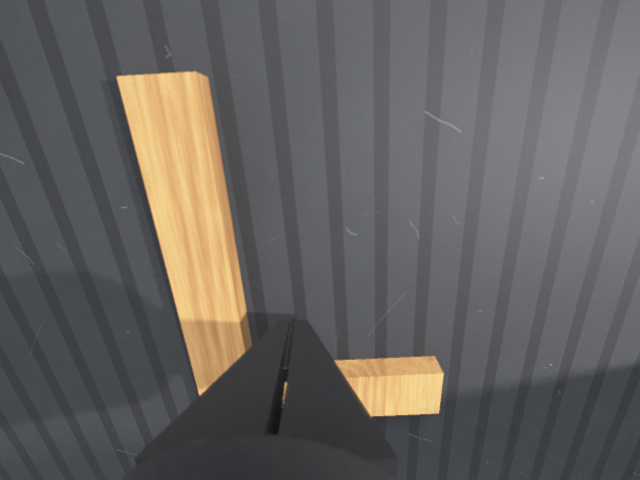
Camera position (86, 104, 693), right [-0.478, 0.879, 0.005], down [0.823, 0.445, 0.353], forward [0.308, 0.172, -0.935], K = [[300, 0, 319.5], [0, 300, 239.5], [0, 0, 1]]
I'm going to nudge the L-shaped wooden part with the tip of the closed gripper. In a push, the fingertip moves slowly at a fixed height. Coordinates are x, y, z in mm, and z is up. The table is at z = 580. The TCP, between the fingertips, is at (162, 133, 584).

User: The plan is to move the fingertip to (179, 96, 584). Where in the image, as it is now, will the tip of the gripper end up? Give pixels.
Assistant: (201, 320)

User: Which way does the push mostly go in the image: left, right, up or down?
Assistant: left

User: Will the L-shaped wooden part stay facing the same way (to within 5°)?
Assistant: Yes.
